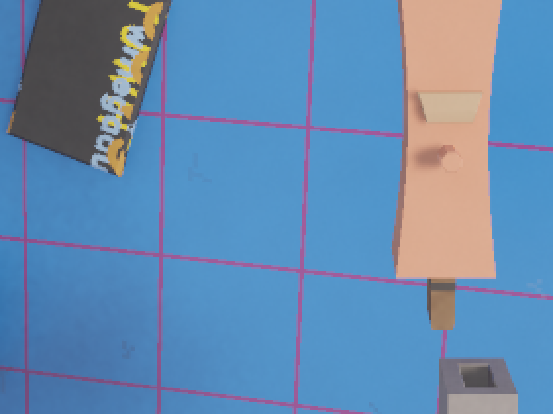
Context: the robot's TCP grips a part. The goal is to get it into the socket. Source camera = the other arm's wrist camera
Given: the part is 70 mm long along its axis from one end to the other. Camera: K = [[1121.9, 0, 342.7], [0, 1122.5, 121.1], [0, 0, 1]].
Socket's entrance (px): (477, 375)
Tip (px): (440, 321)
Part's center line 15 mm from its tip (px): (444, 134)
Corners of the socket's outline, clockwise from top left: (458, 364), (488, 364), (496, 387), (465, 387)
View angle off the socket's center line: 68°
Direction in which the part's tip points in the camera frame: [0.00, 0.99, 0.17]
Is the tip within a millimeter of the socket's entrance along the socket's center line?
No
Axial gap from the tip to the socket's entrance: 5 mm
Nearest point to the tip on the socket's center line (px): (478, 320)
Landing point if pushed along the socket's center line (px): (439, 376)
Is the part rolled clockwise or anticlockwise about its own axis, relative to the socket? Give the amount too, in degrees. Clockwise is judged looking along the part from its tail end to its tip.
0°
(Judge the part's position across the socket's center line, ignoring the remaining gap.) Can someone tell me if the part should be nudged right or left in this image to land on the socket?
It should be nudged right.
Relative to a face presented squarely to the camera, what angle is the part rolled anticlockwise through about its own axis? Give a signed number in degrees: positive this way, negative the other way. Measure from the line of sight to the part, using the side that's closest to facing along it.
5
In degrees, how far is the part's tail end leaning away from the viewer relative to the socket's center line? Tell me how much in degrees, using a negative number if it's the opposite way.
-1
